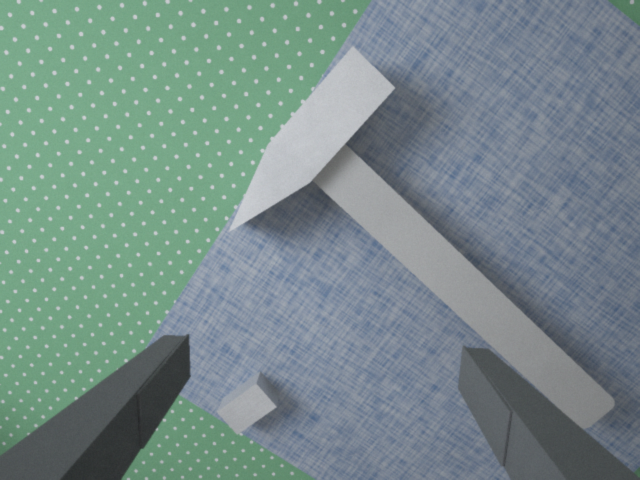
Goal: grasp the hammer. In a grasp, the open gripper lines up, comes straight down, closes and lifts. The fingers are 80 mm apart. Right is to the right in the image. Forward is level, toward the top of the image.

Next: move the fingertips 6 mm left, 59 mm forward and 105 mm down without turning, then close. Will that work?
No

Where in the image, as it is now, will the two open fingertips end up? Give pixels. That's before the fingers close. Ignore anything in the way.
(242, 157) and (393, 162)
